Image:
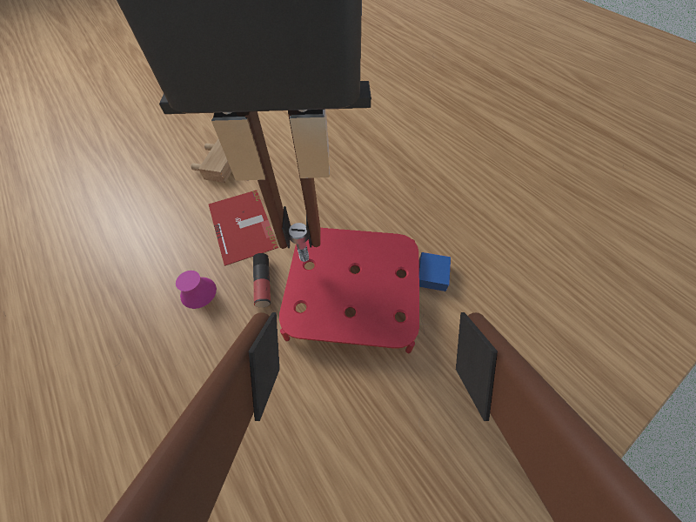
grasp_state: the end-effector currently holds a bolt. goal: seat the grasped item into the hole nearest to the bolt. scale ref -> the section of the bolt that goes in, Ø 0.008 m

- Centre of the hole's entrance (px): (309,264)
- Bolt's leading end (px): (304,257)
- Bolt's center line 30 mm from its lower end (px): (299,236)
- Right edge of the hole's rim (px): (314,263)
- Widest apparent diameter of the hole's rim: 10 px
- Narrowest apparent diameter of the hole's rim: 9 px
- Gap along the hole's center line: 17.2 mm
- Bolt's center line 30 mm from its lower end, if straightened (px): (299,236)
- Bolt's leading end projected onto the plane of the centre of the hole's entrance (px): (306,268)

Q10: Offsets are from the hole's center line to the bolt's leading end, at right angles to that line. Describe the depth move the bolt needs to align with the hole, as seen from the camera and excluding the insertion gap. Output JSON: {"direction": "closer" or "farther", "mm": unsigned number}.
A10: {"direction": "farther", "mm": 3.5}

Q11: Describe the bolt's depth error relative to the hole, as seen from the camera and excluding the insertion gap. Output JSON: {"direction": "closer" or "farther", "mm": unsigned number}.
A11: {"direction": "closer", "mm": 3.5}
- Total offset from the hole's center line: 4.4 mm
